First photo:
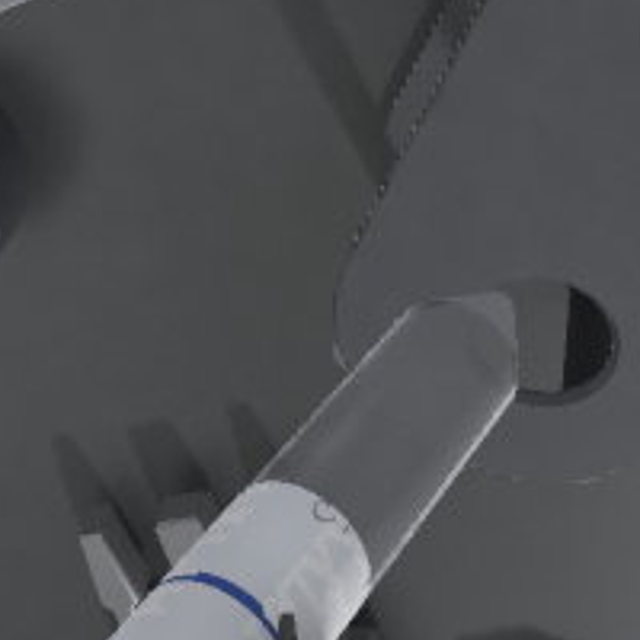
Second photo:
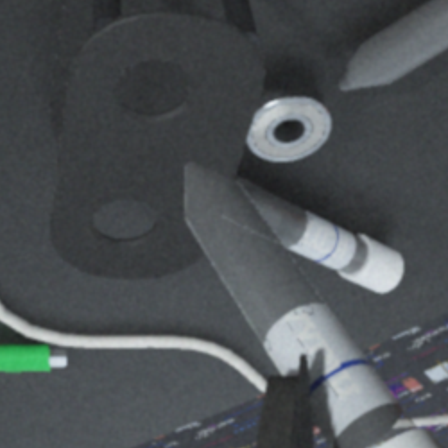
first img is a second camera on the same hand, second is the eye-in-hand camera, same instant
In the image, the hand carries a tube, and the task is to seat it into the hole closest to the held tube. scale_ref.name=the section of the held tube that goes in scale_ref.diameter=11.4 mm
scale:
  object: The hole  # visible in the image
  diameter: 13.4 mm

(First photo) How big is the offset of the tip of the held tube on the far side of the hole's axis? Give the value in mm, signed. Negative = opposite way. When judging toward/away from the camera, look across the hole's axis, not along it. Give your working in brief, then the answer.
The first photo: tip at (498, 305), hole at (540, 341)
The second photo: tip at (191, 167), hole at (153, 91)
Let g be the gap along the axis, d the offset away from the first photo's camera, and s the offset to the right in the first photo
s ≈ -4.1 mm
In the first photo it looks -2.7 mm out along the axis: 0.53 g + 0.85 d + 0.02 s = -2.7
In the second photo it looks 14.2 mm out along the axis: 0.66 g - 0.75 d + 0.07 s = 14.2
Solving: g = 10.8 mm, d = -9.8 mm
=> -9.8

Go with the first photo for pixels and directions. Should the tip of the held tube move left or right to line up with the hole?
right

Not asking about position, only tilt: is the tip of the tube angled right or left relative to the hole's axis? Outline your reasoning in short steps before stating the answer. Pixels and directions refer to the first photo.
Tip at (498, 305)
30 mm back along its center line: (353, 483)
If it were straight, that would be at (468, 514)
The difference has a component of 118.8 px left
At about 13.53 px/mm, that's 118.8 / 13.53 = 8.8 mm
Its back end leans asin(8.8 / 30) = 17° that way, so its tip points right
=> right

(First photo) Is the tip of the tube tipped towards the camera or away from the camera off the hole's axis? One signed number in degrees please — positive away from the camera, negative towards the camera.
0
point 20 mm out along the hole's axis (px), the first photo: (527, 465)
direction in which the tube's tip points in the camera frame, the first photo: [0.55, -0.33, 0.77]
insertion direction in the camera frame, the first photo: [0.28, -0.38, 0.88]
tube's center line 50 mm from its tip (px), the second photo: (335, 383)
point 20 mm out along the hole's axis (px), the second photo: (163, 172)
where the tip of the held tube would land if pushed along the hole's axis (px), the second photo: (184, 126)
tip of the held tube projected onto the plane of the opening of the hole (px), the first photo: (507, 246)

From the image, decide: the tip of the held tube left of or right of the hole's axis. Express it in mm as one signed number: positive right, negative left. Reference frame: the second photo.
4.8

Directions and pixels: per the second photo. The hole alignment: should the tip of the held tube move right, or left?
left
